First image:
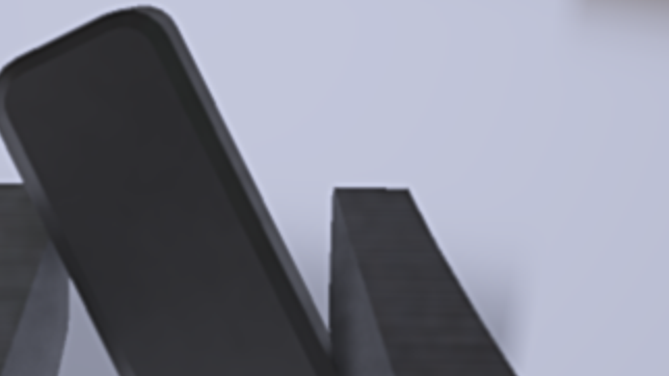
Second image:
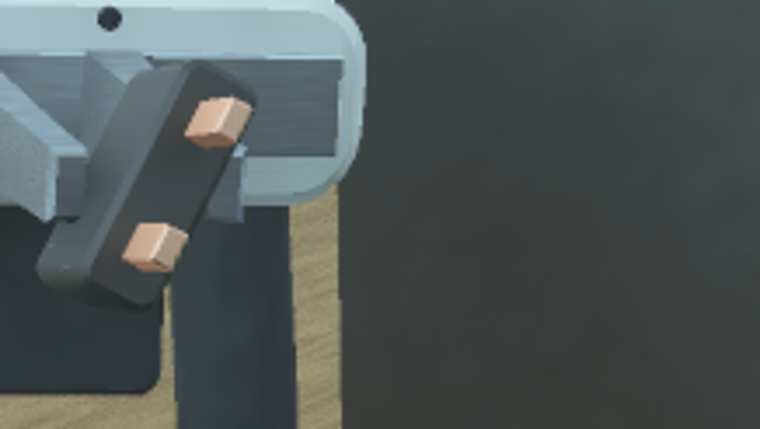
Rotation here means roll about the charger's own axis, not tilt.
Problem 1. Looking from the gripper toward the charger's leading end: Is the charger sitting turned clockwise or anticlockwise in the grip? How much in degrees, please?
Anticlockwise, 27°
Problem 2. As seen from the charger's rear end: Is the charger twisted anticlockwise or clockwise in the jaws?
Anticlockwise
